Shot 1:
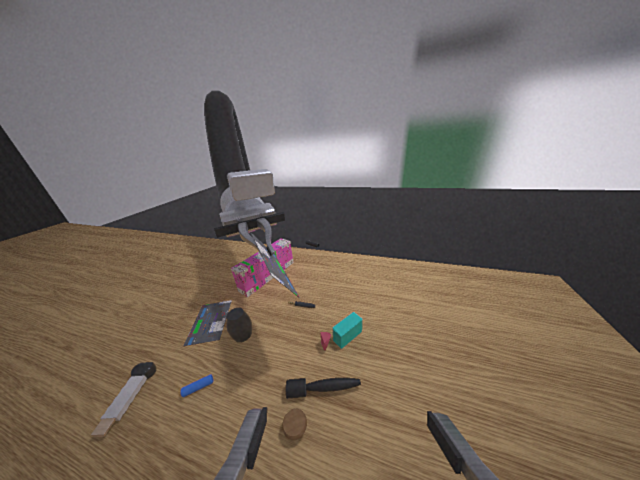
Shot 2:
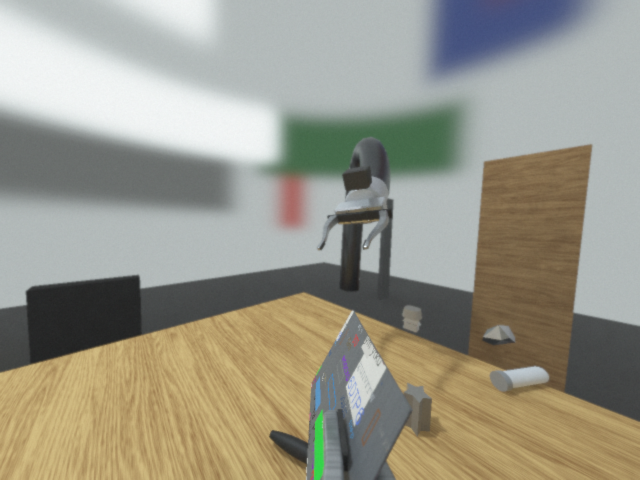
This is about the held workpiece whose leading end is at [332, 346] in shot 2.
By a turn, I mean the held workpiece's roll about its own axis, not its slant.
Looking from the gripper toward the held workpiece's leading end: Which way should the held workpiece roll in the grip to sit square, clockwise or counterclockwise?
Counterclockwise
